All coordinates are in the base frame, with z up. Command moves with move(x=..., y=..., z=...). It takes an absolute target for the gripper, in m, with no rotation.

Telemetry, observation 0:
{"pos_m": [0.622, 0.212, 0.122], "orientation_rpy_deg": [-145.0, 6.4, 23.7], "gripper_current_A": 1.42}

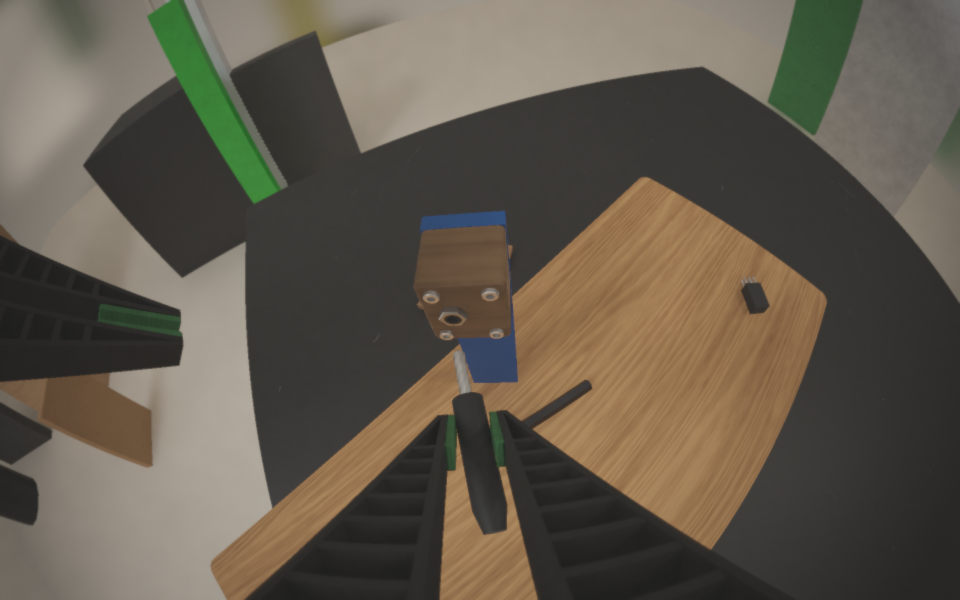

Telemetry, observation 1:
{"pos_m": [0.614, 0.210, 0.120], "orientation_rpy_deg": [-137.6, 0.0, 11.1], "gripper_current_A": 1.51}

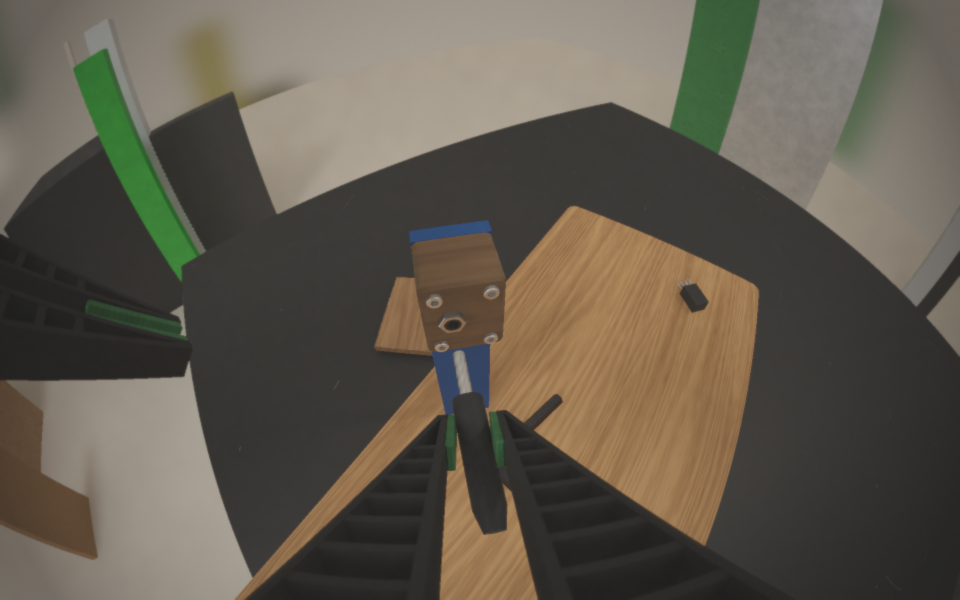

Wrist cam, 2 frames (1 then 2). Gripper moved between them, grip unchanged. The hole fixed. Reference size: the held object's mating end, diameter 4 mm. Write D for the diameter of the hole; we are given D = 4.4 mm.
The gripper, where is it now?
[0.614, 0.210, 0.120]
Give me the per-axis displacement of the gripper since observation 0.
[-0.008, -0.002, -0.002]
